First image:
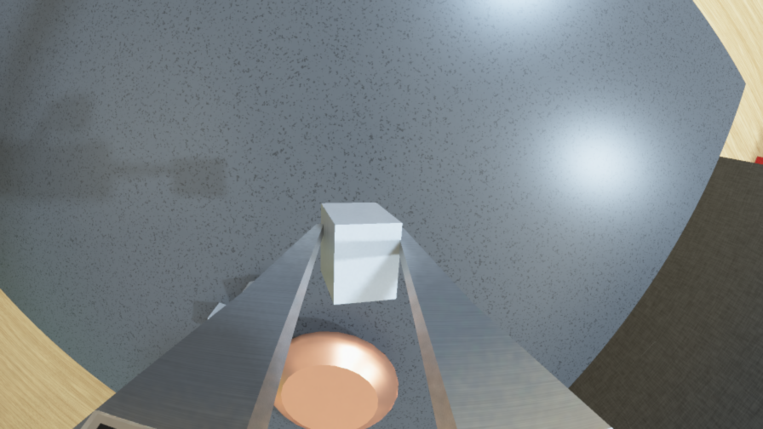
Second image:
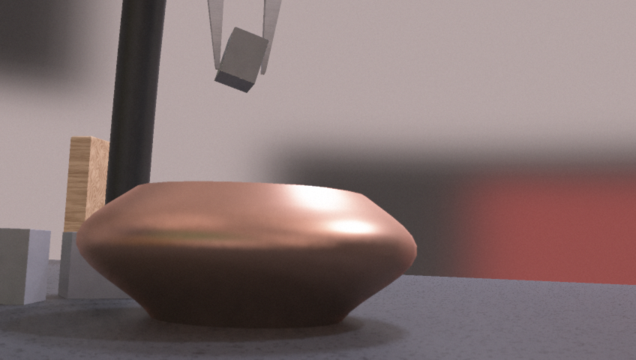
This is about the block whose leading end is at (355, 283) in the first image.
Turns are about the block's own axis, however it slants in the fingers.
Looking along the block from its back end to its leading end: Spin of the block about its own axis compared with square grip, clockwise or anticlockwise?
anticlockwise
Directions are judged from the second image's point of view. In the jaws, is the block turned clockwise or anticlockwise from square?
clockwise
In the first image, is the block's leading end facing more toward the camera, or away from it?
away
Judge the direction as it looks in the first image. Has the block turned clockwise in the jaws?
no
